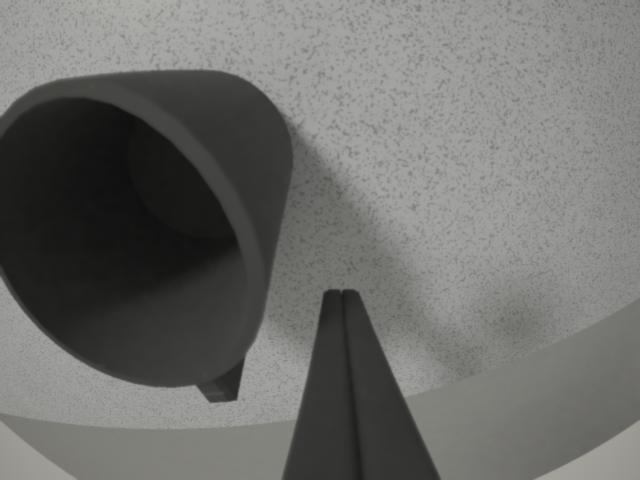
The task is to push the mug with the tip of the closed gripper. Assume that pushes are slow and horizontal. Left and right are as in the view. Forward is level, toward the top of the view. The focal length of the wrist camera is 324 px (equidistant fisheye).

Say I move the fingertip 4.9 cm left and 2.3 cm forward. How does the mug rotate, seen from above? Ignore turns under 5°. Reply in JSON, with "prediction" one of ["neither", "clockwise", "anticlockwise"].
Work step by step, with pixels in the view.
The push goes from (340, 293) to (187, 233).
In the view, it goes mostly left.
The center of mass is at (176, 204). Projected to the push's height, it's at (159, 222).
The push's line passes through the center of mass.
Pushing left, through the center of mass, slides it with almost no turn.
Answer: {"prediction": "neither"}

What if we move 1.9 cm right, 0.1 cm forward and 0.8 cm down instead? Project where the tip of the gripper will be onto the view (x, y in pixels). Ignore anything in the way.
(390, 276)

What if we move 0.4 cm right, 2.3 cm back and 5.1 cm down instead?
(339, 267)

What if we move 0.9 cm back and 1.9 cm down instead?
(336, 280)

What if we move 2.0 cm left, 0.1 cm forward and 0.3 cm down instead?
(283, 285)
